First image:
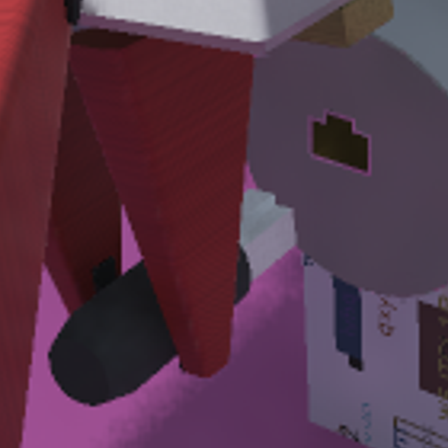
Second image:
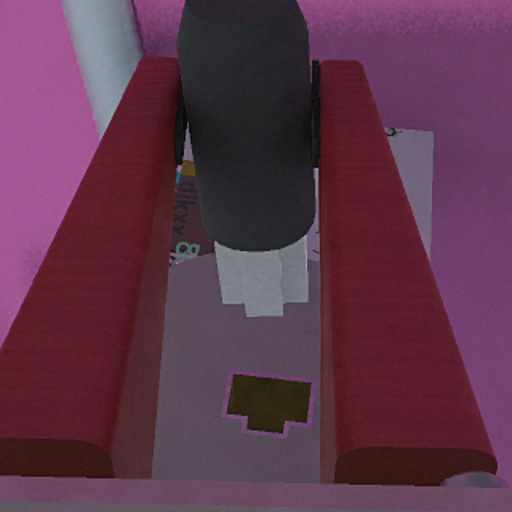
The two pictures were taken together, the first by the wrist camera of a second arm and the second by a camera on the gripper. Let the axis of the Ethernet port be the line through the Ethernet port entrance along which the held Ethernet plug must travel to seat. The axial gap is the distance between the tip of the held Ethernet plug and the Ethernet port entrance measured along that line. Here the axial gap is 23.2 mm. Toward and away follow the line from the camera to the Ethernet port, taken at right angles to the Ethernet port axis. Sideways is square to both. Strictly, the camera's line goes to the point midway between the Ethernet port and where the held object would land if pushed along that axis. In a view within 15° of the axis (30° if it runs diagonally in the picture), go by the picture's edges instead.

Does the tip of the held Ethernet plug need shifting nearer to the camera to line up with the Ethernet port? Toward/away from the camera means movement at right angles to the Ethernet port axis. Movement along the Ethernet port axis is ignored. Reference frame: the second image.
Yes

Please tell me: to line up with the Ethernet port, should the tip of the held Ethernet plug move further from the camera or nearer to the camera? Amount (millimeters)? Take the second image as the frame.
3.1 mm nearer

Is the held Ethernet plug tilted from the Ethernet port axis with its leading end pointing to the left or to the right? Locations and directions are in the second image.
Right

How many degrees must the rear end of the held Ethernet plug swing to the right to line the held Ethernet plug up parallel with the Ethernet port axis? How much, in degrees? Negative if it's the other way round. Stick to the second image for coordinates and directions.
+3.5

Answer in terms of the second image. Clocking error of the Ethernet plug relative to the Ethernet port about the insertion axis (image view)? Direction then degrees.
CCW 6.1 deg

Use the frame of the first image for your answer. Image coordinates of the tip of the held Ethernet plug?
(266, 219)

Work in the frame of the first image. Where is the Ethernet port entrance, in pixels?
(339, 145)

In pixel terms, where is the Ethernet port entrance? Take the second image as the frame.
(269, 398)

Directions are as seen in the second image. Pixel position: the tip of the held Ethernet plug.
(265, 285)

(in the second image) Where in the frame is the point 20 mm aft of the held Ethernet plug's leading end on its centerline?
(256, 185)

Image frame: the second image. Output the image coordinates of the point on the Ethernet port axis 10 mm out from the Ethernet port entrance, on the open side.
(269, 359)

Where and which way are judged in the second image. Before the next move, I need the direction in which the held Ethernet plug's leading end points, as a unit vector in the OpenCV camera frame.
[0.07, 0.72, 0.69]

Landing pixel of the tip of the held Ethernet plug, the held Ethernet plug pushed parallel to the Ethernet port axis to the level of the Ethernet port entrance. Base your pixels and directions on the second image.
(265, 380)

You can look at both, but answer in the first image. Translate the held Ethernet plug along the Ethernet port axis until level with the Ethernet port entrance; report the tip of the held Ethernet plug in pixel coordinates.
(344, 162)
